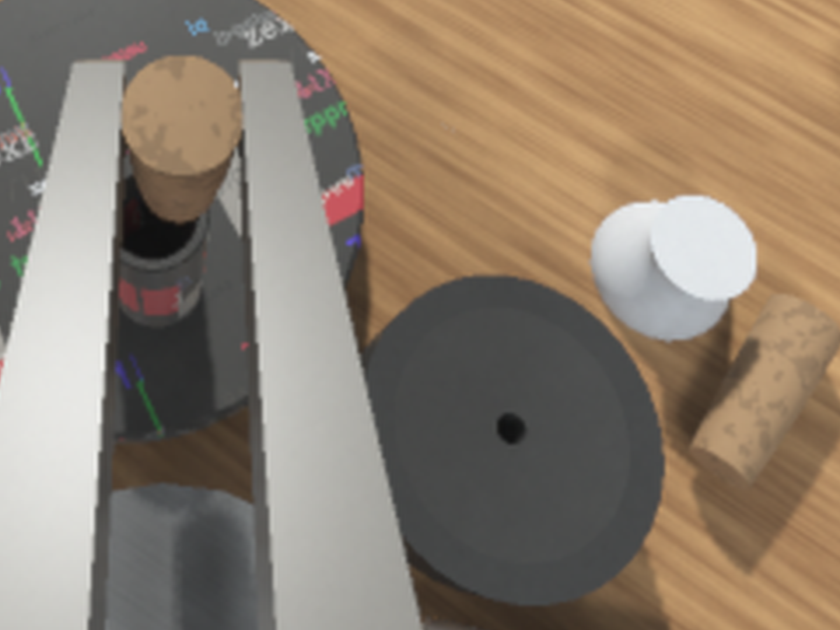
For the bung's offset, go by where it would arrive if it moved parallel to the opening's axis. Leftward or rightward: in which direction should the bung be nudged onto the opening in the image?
Leftward

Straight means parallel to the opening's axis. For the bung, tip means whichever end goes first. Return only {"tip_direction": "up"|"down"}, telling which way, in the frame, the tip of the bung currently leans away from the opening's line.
{"tip_direction": "up"}

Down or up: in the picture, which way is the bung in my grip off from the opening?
up
